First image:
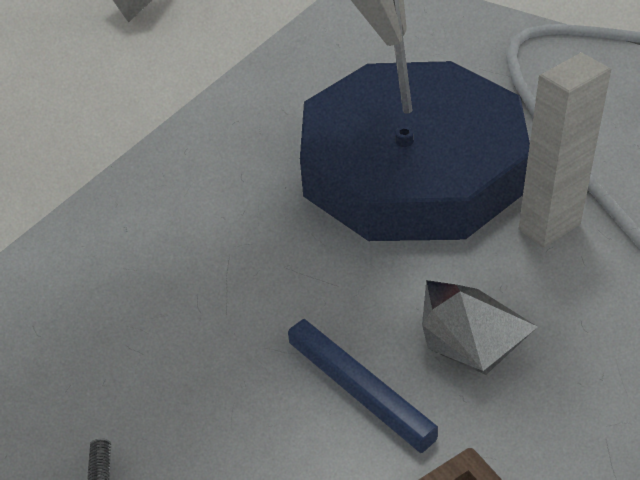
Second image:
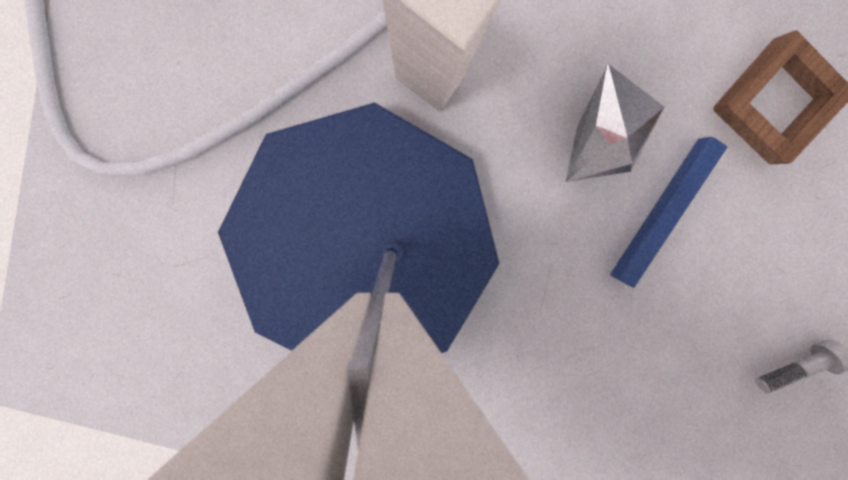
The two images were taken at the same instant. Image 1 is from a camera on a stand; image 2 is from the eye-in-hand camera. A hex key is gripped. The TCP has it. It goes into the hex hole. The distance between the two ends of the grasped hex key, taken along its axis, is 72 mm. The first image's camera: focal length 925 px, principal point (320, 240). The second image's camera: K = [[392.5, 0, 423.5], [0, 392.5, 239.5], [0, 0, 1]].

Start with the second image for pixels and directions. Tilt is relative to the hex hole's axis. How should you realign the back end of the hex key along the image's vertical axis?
Tilt it up
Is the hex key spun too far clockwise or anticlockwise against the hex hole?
anticlockwise
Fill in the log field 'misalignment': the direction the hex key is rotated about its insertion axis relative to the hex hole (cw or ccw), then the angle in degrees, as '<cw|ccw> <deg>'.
ccw 10
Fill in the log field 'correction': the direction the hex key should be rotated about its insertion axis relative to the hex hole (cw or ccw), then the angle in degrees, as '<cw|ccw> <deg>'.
cw 10
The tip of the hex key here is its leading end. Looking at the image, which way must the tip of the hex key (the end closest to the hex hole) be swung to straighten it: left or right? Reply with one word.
left
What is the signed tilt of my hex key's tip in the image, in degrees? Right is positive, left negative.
2°
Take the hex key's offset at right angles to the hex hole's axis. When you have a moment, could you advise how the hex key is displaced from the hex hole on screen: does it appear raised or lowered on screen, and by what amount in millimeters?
Raised, 1 mm
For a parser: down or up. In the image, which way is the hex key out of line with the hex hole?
up
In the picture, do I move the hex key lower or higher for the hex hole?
Move it lower in the picture.
